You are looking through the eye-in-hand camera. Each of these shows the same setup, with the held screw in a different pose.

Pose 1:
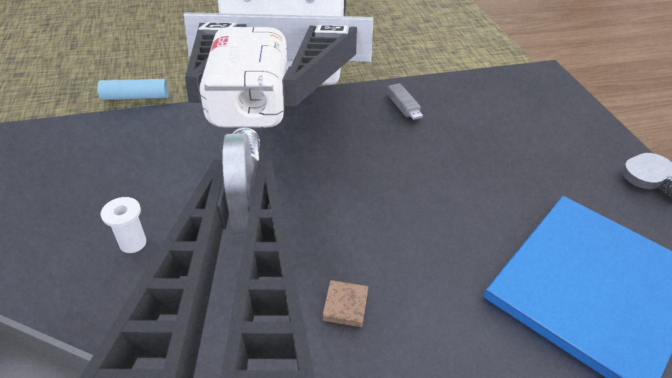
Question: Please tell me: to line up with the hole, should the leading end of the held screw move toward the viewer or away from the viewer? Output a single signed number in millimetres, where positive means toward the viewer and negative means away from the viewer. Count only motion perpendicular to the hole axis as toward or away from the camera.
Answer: -2.4
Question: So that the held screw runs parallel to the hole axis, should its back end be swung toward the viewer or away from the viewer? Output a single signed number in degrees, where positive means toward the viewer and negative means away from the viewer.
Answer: -4.4
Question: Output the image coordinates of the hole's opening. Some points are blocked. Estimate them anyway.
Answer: x=252, y=103
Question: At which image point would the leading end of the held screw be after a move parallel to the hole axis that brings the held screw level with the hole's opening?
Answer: x=251, y=98

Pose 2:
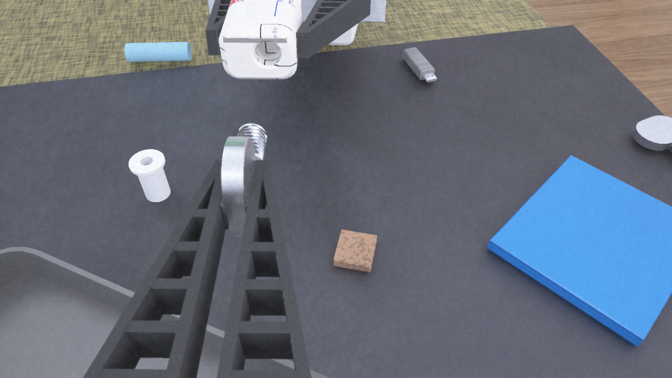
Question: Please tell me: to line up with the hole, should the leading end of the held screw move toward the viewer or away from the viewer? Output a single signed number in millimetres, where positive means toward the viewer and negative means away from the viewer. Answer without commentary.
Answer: 0.0
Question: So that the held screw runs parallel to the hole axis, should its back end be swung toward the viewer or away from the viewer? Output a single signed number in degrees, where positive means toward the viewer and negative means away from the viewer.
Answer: 0.0
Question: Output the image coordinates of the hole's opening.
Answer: x=267, y=55
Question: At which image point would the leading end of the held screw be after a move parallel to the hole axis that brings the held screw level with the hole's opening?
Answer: x=267, y=55

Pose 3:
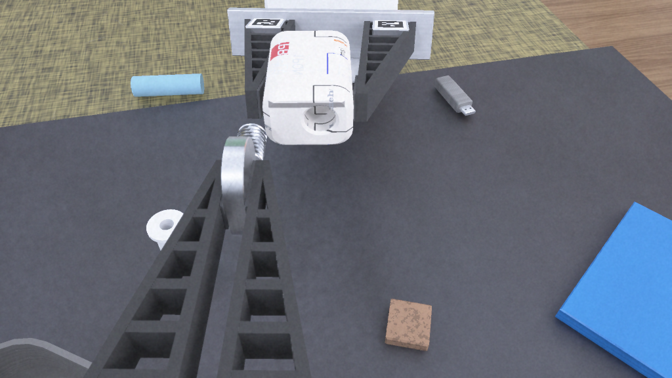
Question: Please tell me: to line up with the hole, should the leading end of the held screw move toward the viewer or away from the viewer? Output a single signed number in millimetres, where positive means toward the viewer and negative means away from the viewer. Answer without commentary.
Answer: 4.8
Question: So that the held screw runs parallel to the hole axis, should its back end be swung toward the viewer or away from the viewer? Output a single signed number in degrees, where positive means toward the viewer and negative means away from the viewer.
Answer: -0.2
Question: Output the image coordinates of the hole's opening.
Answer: x=320, y=120
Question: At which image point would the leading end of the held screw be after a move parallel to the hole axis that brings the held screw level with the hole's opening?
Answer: x=253, y=125

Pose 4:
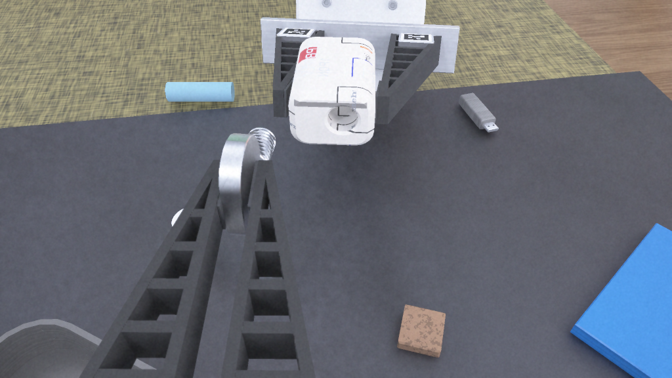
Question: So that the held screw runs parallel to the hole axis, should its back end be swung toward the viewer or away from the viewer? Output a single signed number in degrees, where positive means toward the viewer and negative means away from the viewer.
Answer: -3.0
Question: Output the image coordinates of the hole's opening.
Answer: x=342, y=120
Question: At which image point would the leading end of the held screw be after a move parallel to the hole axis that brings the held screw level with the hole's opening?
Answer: x=267, y=117

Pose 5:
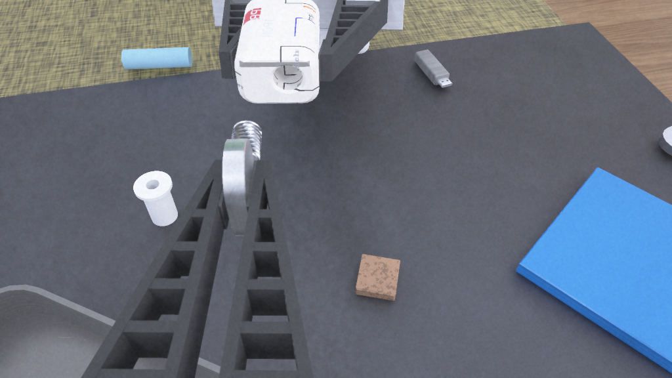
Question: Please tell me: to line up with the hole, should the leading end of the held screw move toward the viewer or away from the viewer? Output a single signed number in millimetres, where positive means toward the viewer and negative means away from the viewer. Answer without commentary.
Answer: 3.1
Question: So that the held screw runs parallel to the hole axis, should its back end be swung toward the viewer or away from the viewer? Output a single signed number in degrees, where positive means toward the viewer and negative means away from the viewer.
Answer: 2.3
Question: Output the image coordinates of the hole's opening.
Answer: x=287, y=79
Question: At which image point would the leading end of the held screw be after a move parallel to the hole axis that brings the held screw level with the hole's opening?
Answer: x=254, y=81

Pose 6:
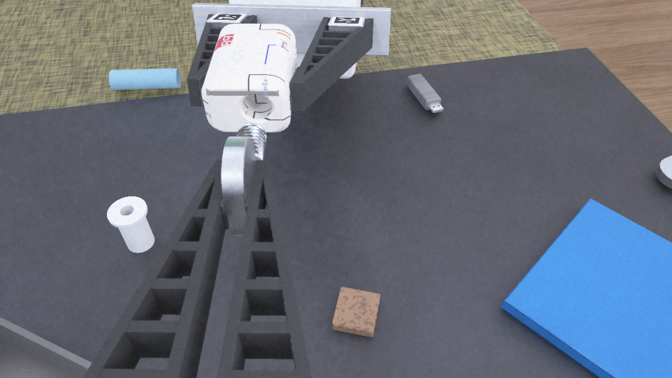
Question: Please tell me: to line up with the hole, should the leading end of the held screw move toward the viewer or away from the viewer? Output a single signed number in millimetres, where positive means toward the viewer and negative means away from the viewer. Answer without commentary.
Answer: 0.0
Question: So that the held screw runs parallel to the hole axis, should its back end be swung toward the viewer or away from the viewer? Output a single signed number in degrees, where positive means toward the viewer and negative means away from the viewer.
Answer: 0.0
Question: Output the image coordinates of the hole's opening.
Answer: x=256, y=108
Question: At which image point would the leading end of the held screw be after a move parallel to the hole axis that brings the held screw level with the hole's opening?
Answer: x=257, y=108

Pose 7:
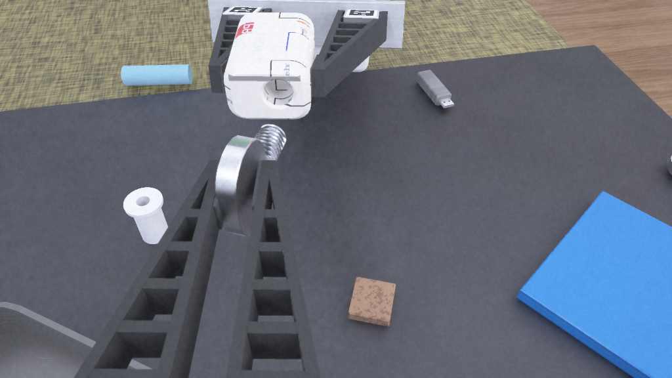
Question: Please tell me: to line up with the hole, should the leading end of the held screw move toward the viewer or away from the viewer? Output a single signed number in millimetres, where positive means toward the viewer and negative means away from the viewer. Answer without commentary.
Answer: 2.6
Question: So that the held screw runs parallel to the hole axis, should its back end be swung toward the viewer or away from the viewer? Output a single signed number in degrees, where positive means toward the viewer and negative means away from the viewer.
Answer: 4.3
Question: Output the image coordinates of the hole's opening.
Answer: x=278, y=94
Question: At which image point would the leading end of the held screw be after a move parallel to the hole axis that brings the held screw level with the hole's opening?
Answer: x=278, y=100

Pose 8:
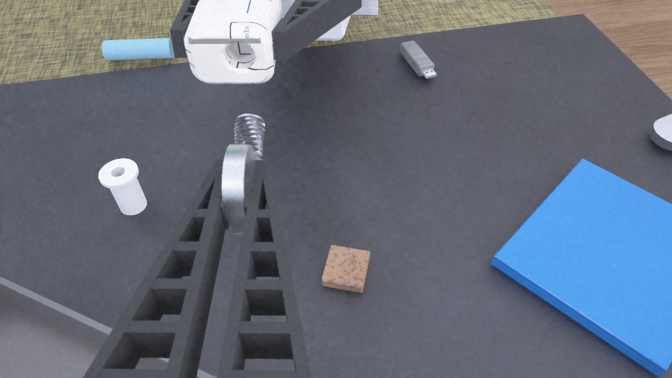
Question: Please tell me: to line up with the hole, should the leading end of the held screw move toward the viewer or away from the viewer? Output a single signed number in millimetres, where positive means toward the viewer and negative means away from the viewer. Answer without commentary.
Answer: 3.9
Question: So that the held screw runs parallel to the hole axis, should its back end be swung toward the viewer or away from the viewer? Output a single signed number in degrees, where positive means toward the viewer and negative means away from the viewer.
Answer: 16.3
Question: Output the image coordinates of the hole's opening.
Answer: x=239, y=57
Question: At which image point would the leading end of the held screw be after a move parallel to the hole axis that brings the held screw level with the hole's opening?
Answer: x=259, y=71
